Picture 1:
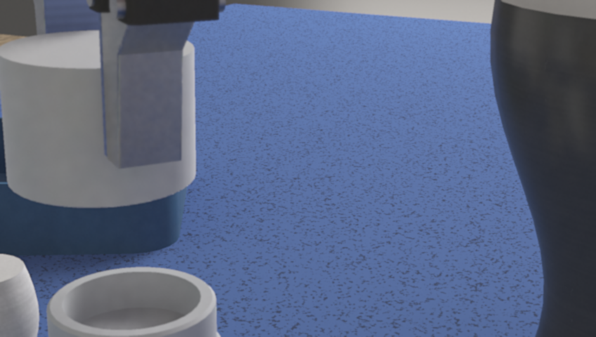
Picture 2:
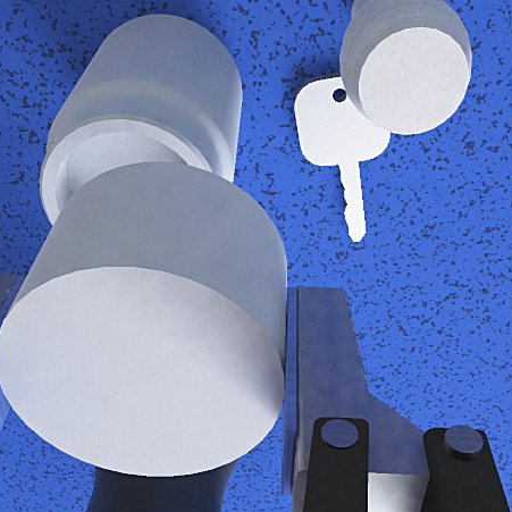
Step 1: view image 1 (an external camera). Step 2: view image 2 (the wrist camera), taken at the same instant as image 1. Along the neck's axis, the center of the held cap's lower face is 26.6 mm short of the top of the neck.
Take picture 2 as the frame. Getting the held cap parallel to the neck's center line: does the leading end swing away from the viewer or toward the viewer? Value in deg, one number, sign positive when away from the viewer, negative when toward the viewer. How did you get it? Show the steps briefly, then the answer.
If it were straight, the held cap would be seen about 36° from end-on
It's seen about 36° from end-on
Its back end leans 36 - 36 = 0°
So: 0

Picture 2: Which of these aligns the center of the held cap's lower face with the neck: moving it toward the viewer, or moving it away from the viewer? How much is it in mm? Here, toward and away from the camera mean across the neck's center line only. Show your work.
Picture 2: leading end at (170, 267), neck at (129, 201)
Picture 1: leading end at (103, 175), neck at (132, 298)
Let g be the gap along the axis, d the offset away from picture 2's camera, and s the offset to the right in picture 2
s ≈ 10.9 mm
In picture 2 it looks 8.8 mm out along the axis: 0.52 g + 0.85 d - 0.06 s = 8.8
In picture 1 it looks 28.7 mm out along the axis: 0.91 g + 0.42 s = 28.7
Solving: g = 26.5 mm, d = -5.1 mm
So: 5.1 mm away

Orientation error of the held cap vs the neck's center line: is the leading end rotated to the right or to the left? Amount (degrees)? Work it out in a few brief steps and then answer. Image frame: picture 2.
Leading end at (170, 267)
30 mm back along its center line: (140, 384)
If it were straight, that would be at (144, 383)
The difference has a component of 3.6 px to the left
At about 6.81 px/mm, that's 3.6 / 6.81 = 0.5 mm
Its back end leans asin(0.5 / 30) = 1° that way, so its leading end points to the right
So: 1 degree right

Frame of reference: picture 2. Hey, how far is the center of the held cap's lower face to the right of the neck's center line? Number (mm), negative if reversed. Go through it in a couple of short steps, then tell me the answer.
Leading end at (170, 267), neck at (129, 201)
Gap along the axis ≈ 26.6 mm
Pushed straight on, it lands at (185, 196)
Its miss has a component of 52.4 px to the right
Scale that way ≈ 4.79 px/mm
Offset = 52.4 / 4.79 = 10.9 mm
So: +10.9

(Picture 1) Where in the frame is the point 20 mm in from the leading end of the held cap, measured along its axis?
(99, 91)

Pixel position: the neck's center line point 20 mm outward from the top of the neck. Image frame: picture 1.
(128, 217)

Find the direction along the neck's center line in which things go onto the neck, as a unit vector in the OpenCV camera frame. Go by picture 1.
[-0.01, 0.95, 0.30]

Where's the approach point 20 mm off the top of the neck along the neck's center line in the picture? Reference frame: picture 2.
(111, 253)

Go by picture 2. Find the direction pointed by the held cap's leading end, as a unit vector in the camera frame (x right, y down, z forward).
[0.04, -0.62, 0.79]

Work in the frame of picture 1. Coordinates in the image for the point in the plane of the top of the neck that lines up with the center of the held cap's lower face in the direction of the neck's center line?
(109, 281)

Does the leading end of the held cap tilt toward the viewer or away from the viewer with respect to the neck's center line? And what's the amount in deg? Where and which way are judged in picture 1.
1 degree away

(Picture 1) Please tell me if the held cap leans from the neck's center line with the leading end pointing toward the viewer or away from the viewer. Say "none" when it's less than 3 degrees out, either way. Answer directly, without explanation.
none
